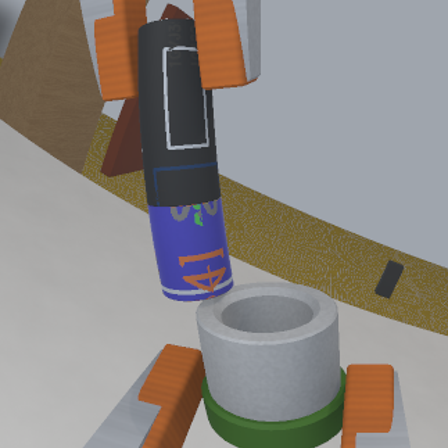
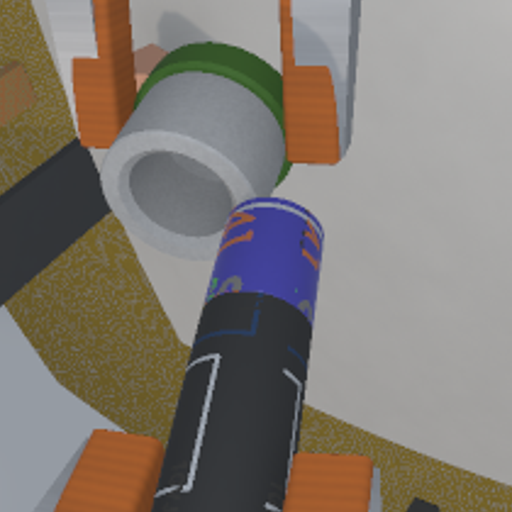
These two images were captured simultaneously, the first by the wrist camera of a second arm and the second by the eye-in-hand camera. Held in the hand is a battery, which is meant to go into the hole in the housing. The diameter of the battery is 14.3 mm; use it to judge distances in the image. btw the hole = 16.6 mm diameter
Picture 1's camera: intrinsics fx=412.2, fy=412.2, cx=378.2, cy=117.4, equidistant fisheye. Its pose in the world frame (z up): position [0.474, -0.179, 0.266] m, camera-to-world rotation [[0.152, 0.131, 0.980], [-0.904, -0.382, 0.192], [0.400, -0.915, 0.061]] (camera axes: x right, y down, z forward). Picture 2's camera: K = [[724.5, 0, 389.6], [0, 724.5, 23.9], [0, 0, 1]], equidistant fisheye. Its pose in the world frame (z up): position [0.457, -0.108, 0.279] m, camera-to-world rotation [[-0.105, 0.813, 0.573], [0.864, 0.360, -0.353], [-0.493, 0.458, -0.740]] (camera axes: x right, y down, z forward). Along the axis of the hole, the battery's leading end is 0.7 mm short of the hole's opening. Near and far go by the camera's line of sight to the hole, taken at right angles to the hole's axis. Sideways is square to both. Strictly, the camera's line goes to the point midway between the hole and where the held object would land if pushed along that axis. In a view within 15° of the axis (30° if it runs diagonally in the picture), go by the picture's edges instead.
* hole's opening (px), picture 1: [266, 307]
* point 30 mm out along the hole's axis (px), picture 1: [258, 138]
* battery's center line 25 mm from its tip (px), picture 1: [179, 160]
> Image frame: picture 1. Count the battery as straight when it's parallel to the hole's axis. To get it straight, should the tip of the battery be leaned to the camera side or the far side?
Lean it 2.8° to the far side.
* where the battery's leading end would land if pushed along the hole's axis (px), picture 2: [276, 228]
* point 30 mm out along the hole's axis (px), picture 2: [98, 361]
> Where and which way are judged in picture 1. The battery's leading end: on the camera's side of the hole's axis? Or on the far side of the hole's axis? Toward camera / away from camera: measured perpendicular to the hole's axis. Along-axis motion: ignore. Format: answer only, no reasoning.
far side
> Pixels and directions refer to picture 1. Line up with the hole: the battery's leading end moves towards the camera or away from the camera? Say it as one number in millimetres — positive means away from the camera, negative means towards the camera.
-8.8
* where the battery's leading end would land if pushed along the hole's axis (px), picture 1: [198, 292]
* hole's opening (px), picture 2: [177, 202]
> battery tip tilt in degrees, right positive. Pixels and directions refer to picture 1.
4.2
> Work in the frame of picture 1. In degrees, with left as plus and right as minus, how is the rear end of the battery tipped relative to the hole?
+4.2°
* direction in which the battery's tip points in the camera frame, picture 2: [0.02, -0.47, 0.88]
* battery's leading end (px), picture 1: [198, 288]
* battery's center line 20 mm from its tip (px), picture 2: [253, 341]
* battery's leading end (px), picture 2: [275, 231]
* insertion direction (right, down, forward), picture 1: [0.00, 1.00, -0.01]
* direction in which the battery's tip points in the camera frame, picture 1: [0.09, 1.00, -0.03]
